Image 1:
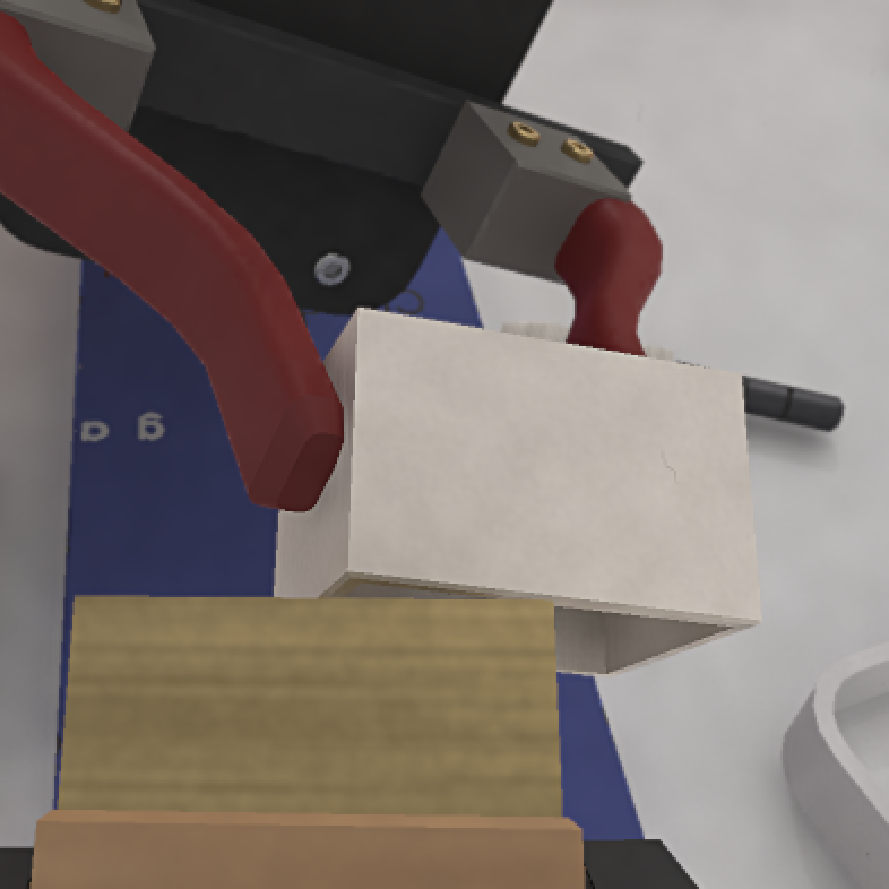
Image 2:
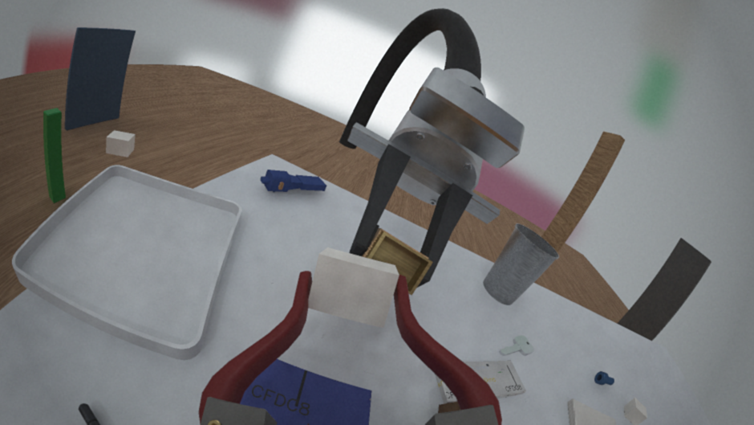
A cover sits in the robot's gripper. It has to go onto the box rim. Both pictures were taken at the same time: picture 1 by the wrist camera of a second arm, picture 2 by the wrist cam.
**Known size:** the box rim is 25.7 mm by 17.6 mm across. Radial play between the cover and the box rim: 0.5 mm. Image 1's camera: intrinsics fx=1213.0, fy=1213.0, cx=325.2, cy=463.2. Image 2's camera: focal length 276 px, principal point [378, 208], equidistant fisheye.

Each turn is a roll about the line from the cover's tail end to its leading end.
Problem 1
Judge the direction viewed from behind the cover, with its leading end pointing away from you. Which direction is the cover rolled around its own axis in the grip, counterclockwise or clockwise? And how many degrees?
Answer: Clockwise, 12°

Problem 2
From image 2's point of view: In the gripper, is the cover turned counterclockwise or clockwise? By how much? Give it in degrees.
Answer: Clockwise, 12°
